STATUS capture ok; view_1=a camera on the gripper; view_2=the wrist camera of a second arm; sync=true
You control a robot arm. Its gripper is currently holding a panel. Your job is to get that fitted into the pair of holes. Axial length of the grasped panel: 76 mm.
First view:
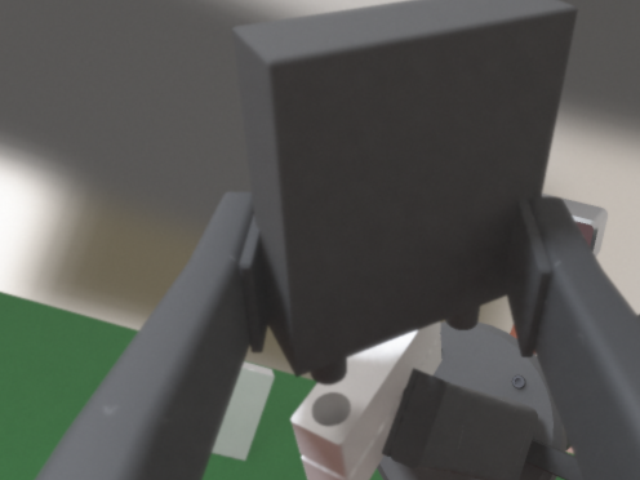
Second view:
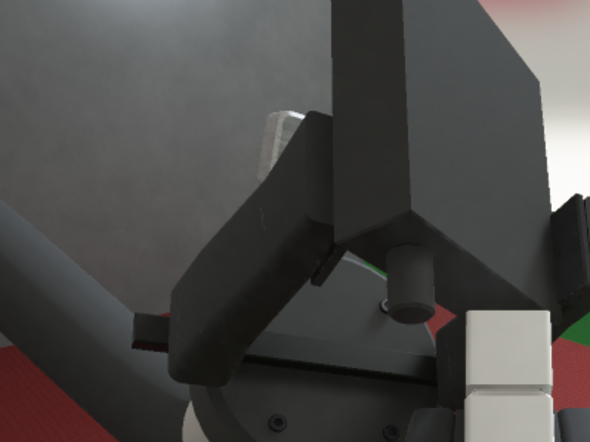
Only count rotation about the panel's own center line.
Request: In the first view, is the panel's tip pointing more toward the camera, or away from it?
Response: Away
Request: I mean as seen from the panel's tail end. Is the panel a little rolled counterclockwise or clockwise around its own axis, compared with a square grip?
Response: Counterclockwise
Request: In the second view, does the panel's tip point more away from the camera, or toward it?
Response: Toward
